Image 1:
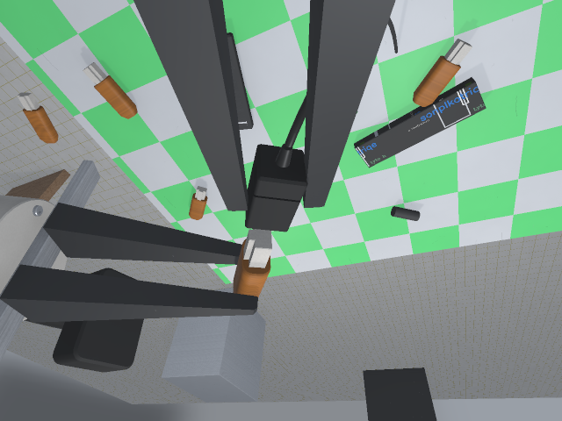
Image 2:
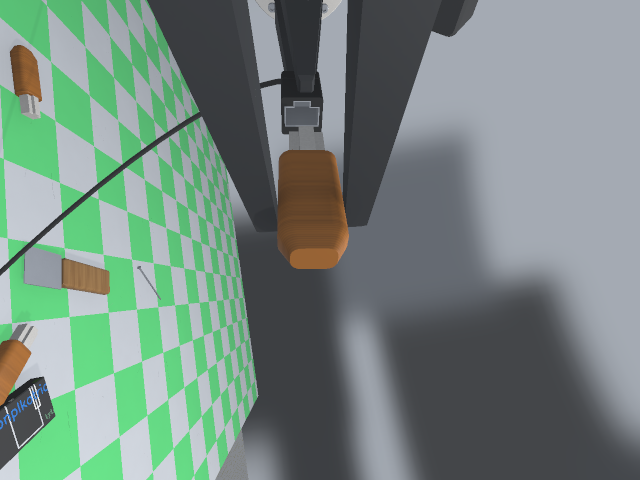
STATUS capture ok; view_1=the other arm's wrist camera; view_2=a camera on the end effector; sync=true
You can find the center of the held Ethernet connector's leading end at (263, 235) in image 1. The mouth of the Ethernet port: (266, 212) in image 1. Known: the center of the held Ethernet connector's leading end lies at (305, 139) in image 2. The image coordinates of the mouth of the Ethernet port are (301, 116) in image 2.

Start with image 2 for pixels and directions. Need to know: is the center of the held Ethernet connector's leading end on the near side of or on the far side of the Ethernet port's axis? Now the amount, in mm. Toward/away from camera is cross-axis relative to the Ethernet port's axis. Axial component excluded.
Far side, 1.5 mm
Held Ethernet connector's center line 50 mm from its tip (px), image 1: (244, 290)
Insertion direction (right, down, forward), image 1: [0.20, -0.61, -0.76]
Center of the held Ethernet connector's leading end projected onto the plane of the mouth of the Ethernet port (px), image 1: (270, 214)
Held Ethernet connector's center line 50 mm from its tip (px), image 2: (313, 244)
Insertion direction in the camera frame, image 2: [-0.04, -0.73, 0.69]
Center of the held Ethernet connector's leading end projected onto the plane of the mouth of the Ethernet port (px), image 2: (303, 120)
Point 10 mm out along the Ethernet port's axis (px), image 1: (261, 228)
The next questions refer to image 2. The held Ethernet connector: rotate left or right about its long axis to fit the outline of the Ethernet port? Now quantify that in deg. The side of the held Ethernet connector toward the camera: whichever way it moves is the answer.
Left, 1°
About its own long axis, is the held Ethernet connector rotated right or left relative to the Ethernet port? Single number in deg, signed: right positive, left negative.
+1
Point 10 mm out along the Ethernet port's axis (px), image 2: (302, 130)
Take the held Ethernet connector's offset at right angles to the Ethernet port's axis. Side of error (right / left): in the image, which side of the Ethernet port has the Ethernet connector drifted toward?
Right
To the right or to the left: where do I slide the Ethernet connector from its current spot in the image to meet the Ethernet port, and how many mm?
To the left, 0.7 mm
